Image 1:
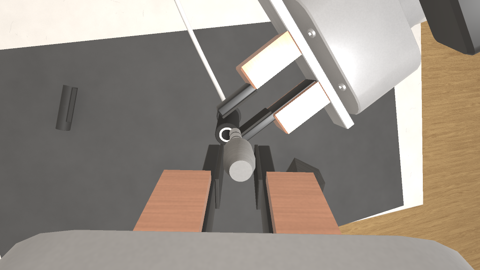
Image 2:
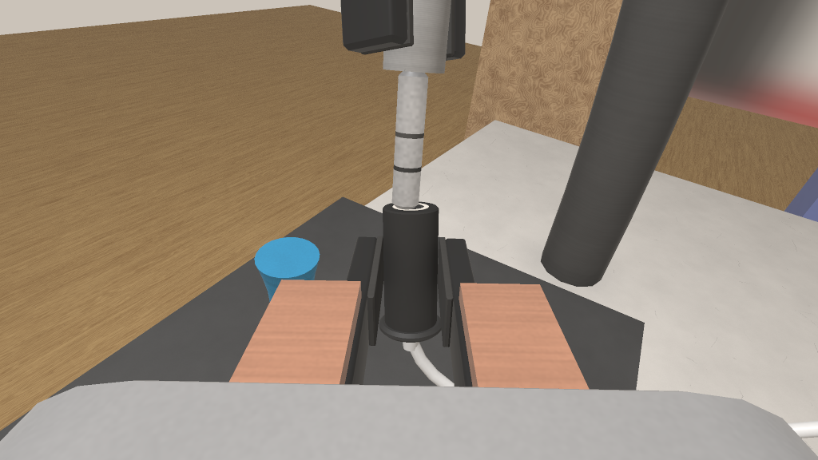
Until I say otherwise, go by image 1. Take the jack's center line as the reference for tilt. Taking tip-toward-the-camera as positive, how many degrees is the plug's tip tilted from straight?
-7 degrees
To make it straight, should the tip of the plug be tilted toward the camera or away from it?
The tip should be tilted 7° toward the camera.
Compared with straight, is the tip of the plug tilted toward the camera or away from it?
The tip is tilted 7° away from the camera.
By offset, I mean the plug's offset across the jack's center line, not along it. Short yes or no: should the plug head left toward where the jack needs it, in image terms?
Yes
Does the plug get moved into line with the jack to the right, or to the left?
left
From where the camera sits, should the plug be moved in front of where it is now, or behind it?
behind
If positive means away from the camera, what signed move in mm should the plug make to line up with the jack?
+1.9 mm
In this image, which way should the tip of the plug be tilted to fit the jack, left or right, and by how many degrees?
Right, 2 degrees
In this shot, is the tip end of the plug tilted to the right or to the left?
It's tilted to the left.
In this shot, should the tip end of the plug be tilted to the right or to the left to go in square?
It should be tilted to the right.
